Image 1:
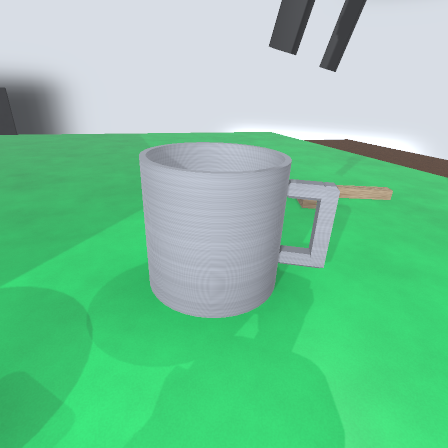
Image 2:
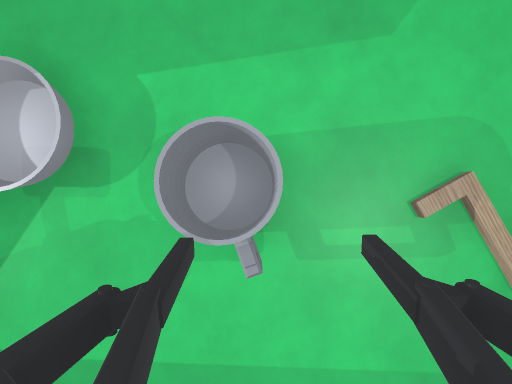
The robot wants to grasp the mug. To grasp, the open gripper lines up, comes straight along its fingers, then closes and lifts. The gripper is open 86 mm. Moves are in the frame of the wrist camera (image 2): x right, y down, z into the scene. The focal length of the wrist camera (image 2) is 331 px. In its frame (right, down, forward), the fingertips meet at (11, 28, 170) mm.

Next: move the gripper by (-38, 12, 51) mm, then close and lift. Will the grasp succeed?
No.

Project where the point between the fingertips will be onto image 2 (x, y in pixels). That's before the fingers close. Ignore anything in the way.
(216, 250)

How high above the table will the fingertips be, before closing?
81 mm

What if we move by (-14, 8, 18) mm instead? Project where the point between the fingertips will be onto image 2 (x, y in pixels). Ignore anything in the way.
(251, 253)

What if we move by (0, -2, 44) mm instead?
(273, 231)
